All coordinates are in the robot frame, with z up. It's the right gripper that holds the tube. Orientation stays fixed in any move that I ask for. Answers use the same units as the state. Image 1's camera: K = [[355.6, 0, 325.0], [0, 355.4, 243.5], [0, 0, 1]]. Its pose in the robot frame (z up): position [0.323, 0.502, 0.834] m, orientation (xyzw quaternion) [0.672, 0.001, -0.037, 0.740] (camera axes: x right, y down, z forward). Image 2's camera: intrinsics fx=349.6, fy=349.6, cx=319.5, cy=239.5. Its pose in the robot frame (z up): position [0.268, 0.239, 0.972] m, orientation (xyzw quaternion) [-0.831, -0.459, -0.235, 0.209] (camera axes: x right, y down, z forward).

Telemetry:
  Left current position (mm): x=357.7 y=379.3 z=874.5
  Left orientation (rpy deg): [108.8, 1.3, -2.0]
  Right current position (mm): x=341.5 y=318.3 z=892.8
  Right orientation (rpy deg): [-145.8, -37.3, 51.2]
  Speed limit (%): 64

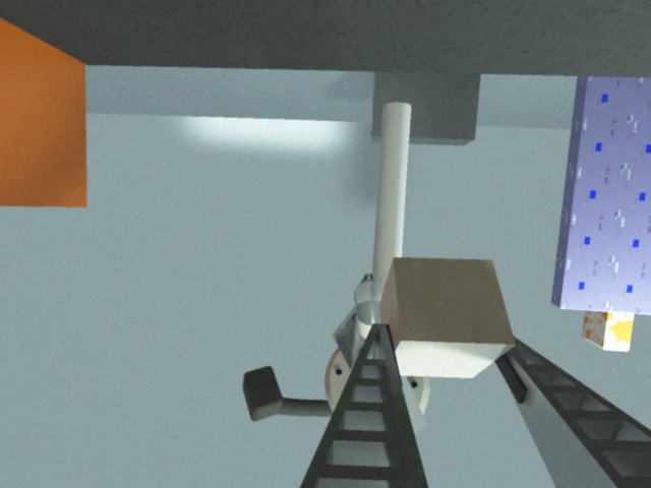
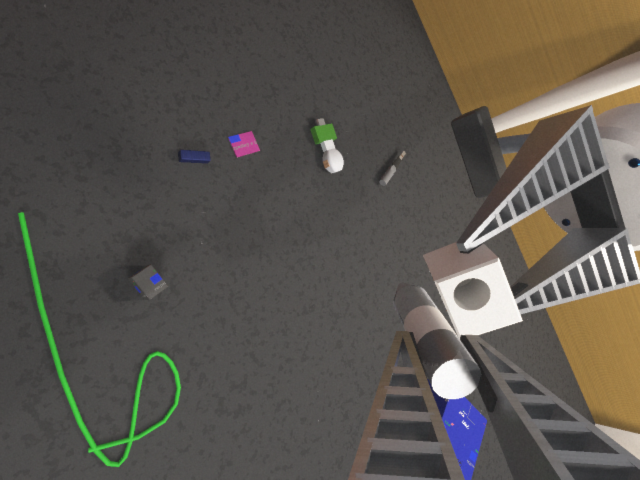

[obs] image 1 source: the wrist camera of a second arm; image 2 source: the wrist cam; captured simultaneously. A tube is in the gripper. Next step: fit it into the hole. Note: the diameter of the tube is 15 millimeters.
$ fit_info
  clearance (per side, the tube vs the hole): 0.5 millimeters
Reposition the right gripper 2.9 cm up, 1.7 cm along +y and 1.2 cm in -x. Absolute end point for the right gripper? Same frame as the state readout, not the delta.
x=329.5 y=335.3 z=921.8
